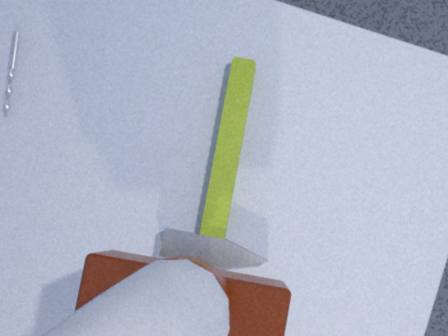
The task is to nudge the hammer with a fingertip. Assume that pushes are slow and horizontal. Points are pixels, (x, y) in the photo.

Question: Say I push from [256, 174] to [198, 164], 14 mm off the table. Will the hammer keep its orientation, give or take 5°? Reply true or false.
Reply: false
